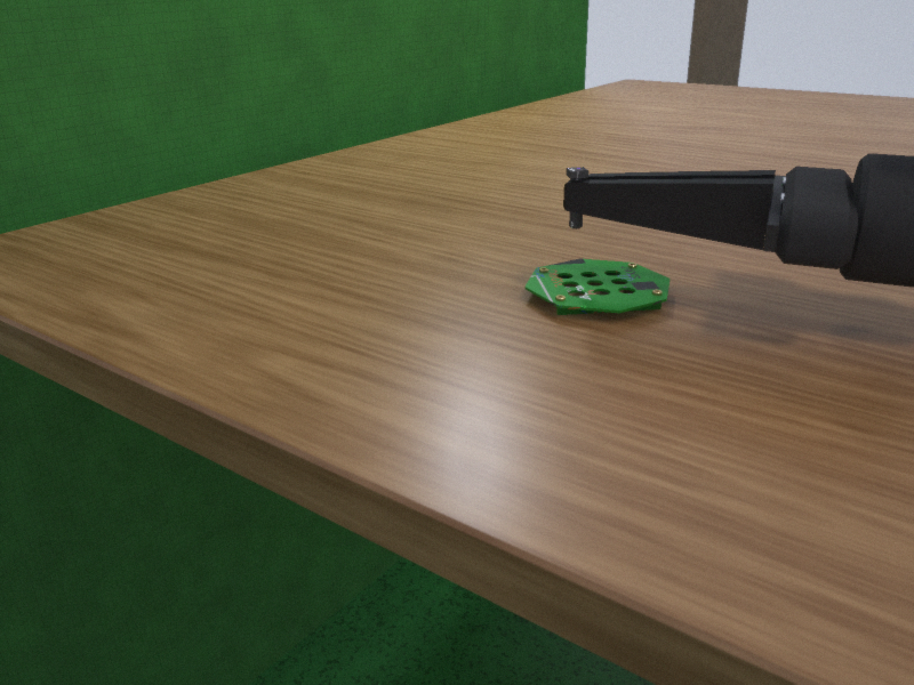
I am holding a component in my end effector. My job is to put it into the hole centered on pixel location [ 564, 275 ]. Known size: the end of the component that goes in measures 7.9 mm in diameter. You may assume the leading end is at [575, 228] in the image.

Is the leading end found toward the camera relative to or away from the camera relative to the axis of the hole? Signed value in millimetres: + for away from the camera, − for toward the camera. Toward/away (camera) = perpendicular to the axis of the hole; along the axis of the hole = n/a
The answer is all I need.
-1
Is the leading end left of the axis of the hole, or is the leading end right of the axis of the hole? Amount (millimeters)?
5 mm right
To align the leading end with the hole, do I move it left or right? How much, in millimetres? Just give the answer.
5 mm left
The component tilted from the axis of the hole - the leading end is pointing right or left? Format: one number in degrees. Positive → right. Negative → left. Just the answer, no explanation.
1
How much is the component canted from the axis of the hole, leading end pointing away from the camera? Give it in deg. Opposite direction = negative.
-3
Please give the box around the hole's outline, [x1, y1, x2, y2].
[556, 272, 573, 278]
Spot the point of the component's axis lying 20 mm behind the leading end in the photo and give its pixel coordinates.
[576, 194]
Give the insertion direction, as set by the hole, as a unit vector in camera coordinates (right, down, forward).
[0.02, 0.90, 0.43]
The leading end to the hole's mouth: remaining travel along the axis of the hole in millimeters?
31 mm
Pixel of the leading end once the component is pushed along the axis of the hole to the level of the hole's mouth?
[573, 276]
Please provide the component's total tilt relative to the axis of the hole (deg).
3
